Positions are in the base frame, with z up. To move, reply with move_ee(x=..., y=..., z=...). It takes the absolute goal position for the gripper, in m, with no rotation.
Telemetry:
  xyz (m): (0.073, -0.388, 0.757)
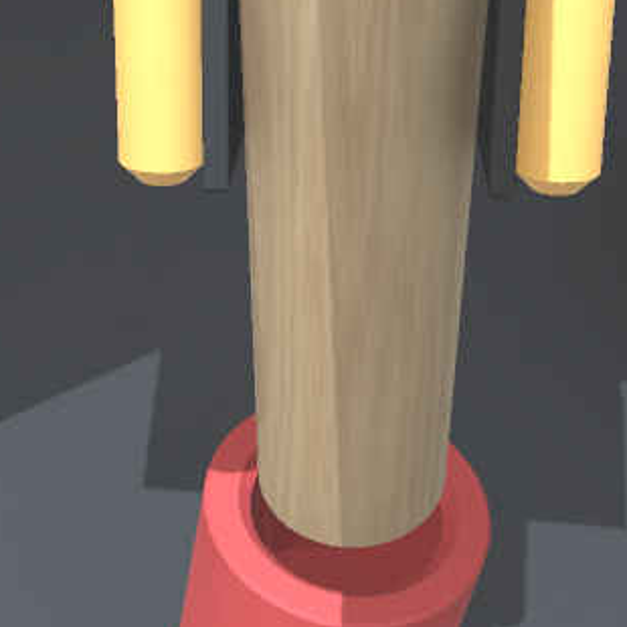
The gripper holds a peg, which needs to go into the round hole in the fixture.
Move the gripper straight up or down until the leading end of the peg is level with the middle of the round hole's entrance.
move_ee(x=0.073, y=-0.388, z=0.754)
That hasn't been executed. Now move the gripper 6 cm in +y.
move_ee(x=0.073, y=-0.328, z=0.757)
